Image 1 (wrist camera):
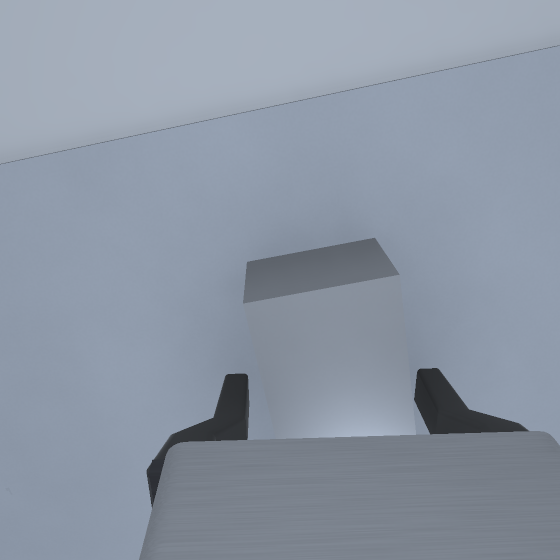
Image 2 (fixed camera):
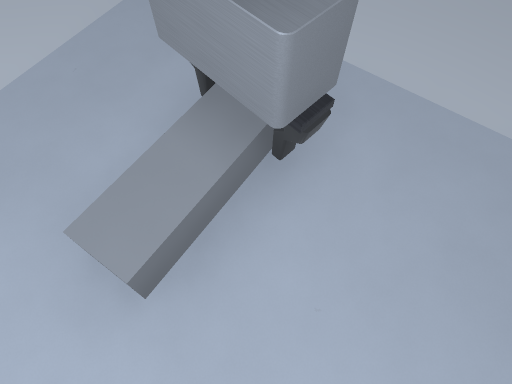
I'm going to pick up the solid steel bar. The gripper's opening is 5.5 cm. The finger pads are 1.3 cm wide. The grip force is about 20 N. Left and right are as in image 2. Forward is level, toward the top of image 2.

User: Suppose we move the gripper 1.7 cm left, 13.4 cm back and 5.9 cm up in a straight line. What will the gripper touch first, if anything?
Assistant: The solid steel bar
